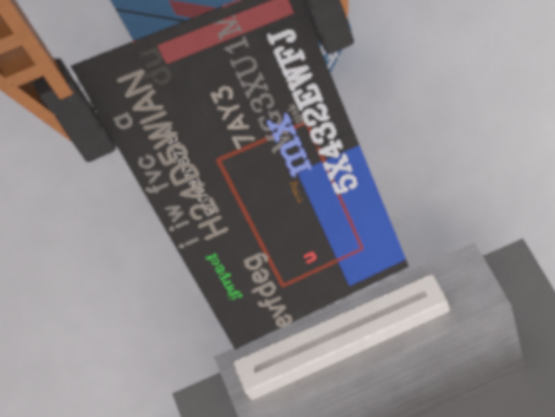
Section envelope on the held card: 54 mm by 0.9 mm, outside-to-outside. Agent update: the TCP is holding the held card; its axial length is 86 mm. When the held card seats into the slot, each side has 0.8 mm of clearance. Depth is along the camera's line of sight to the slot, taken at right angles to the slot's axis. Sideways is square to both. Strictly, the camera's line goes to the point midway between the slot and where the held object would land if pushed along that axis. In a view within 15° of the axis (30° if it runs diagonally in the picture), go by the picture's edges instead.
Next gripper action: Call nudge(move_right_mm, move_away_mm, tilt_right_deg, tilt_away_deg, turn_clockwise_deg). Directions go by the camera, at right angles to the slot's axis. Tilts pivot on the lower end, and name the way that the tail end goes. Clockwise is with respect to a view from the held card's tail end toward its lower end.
nudge(1.4, 2.8, -1, -20, 4)
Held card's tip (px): x=323, y=307
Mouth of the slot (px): x=341, y=331
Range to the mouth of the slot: 33.9 cm
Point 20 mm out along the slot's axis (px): x=322, y=294
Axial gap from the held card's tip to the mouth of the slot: 0.0180 m
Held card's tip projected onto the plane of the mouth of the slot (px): x=340, y=339
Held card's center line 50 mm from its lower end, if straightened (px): x=266, y=195
